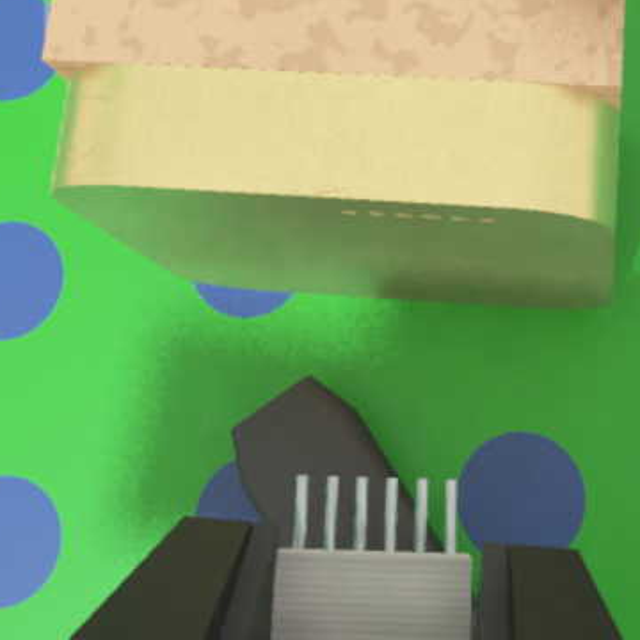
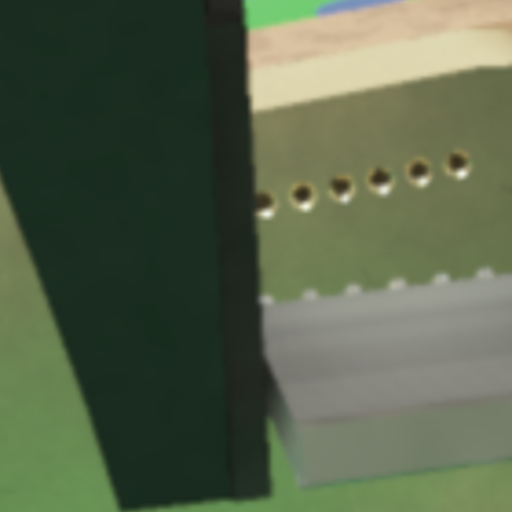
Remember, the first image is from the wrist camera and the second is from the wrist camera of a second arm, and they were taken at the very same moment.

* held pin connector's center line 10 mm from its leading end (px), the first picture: (372, 603)
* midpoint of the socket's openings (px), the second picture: (361, 183)
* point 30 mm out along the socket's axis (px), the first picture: (387, 570)
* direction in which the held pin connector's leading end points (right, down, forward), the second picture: [-0.24, -0.18, 0.95]
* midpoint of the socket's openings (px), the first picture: (416, 216)
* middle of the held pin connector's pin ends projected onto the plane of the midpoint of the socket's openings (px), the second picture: (338, 189)
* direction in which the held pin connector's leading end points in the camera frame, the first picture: [0.03, -0.94, 0.35]
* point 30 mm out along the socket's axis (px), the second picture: (416, 321)
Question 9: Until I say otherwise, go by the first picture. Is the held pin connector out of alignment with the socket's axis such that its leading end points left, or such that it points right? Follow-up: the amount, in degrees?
left, 3.0 degrees
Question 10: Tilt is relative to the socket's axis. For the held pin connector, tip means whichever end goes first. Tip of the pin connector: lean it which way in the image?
Right
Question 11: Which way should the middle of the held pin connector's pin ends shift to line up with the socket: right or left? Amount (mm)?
right, 1.5 mm
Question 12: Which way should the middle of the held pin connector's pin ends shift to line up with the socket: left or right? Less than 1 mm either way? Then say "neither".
right
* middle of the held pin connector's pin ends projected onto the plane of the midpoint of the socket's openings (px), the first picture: (400, 215)
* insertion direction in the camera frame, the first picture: [0.08, -0.94, 0.33]
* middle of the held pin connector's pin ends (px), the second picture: (376, 290)
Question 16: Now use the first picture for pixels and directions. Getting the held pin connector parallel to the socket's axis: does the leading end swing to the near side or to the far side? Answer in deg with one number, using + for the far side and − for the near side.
-1.1
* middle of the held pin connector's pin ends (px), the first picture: (377, 477)
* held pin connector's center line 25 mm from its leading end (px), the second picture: (454, 421)
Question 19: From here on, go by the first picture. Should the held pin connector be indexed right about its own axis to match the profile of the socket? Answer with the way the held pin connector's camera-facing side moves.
no
